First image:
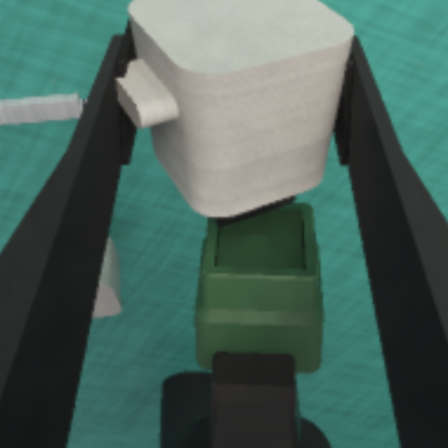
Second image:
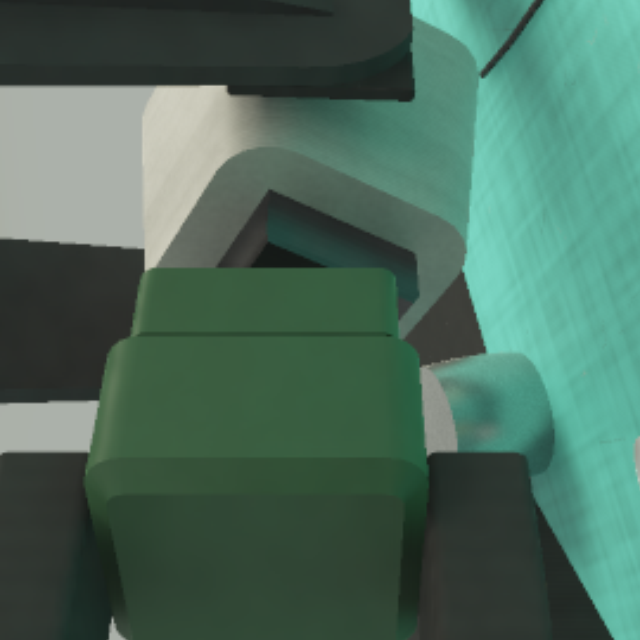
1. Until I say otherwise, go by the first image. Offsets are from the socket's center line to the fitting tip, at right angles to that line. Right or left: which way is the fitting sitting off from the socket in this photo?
left
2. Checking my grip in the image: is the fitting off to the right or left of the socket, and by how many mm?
Left, 4.8 mm
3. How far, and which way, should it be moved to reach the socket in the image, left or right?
4.8 mm right
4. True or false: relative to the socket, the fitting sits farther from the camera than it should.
True
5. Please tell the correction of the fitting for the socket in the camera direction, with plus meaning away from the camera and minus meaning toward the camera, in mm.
-2.6 mm
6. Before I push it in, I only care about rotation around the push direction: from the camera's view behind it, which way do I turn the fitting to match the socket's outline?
Clockwise
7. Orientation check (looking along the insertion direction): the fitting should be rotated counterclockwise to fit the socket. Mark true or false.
False
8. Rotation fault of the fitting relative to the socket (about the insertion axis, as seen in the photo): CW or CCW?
CCW
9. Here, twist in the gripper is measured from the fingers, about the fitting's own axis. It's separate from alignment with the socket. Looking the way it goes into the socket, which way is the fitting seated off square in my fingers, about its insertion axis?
Counterclockwise
